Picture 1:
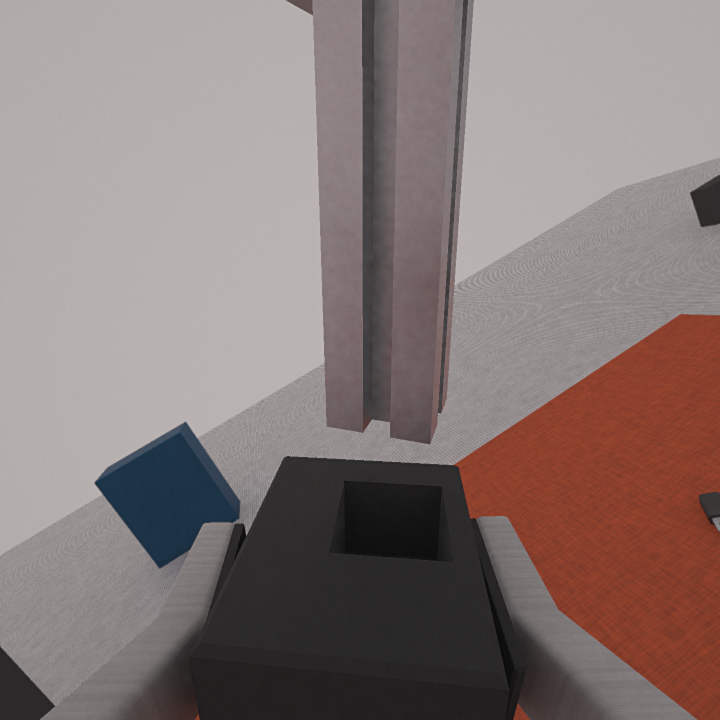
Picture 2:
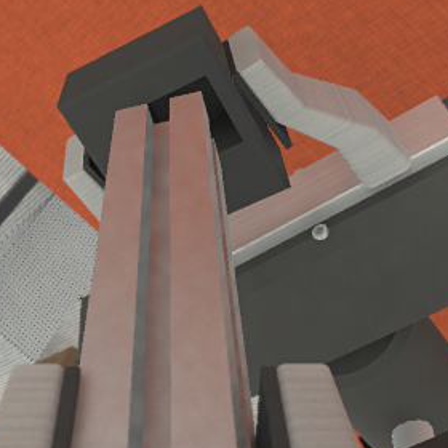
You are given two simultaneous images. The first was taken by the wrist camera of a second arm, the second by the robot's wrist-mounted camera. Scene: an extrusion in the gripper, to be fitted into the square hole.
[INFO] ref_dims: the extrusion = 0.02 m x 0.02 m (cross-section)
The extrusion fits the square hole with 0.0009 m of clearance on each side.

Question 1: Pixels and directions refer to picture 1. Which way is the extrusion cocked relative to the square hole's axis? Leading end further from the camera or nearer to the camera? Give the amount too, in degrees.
further, 1.0°
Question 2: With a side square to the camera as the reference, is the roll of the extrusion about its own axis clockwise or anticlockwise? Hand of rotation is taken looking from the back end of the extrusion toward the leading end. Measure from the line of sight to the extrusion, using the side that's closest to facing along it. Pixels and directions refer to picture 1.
clockwise
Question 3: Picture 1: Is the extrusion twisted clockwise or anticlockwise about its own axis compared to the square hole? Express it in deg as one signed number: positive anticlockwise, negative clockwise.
-13.9
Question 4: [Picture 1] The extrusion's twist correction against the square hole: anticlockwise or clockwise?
The twist correction is anticlockwise.
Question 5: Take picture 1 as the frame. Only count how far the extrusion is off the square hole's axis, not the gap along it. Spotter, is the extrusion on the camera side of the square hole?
No
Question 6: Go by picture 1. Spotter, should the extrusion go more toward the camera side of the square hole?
Yes
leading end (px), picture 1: (390, 411)
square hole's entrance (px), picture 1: (391, 515)
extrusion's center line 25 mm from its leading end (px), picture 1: (393, 291)
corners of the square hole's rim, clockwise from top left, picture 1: (344, 480), (442, 486), (453, 562), (329, 552)
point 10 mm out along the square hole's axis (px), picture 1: (392, 472)
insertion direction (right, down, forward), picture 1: [0.01, 0.95, 0.31]
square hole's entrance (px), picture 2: (187, 126)
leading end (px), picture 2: (169, 138)
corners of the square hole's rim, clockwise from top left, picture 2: (131, 111), (205, 75), (243, 141), (171, 174)
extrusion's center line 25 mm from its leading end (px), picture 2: (169, 201)
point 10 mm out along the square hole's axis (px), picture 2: (188, 145)
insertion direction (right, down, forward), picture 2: [0.01, -0.42, 0.91]
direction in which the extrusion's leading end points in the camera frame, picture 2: [0.00, -0.44, 0.90]
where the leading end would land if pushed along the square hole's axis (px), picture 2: (169, 102)
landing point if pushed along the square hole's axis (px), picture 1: (388, 489)
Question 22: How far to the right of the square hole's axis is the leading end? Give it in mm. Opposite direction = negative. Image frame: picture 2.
-4.7
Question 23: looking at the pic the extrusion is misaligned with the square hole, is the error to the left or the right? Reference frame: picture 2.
to the left
